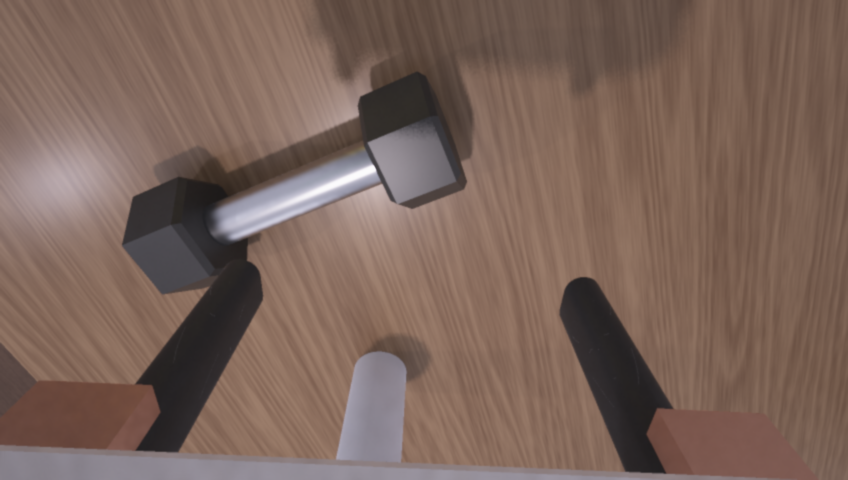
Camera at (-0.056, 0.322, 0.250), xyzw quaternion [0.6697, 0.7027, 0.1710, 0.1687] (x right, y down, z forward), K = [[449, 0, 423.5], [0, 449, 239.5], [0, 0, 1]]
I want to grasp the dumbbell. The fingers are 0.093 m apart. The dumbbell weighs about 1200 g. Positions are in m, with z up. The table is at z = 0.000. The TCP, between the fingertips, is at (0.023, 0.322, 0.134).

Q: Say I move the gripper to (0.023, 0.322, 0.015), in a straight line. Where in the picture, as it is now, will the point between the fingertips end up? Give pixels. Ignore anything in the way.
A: (419, 167)

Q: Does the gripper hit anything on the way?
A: Yes

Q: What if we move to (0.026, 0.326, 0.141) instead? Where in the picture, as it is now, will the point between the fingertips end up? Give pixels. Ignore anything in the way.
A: (425, 314)

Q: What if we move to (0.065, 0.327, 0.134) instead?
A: (423, 389)

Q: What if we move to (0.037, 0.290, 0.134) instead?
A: (314, 320)

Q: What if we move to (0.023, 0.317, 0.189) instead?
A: (381, 445)

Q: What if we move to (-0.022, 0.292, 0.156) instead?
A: (283, 173)

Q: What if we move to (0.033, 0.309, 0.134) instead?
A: (373, 314)

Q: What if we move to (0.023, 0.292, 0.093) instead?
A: (340, 228)

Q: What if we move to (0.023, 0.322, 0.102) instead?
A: (415, 242)
